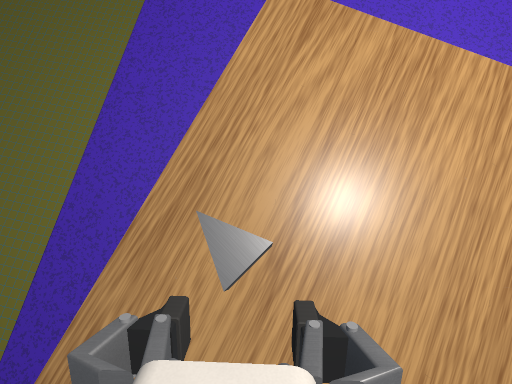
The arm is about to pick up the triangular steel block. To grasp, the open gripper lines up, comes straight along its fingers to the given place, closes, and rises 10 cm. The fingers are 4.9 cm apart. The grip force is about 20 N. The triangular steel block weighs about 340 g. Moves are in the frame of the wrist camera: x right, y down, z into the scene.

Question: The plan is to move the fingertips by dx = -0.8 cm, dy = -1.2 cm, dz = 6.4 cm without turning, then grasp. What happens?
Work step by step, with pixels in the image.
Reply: Open fingertips: (198, 263) and (269, 265)
Their height above the table: 3.8 cm
Way in: clear.
Between the pads: nothing. They close 0.2 cm short of it.
Answer: The fingers miss it, and close on air.

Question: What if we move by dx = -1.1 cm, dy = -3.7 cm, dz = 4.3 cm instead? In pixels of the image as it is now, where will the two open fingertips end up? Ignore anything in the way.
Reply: (187, 230) and (265, 233)

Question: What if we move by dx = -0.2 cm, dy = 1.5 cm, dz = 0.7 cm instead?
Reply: (189, 343) and (286, 347)

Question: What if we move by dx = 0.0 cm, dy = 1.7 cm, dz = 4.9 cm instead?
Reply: (206, 313) and (283, 315)

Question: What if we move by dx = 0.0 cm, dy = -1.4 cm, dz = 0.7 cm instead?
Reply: (193, 286) and (290, 289)
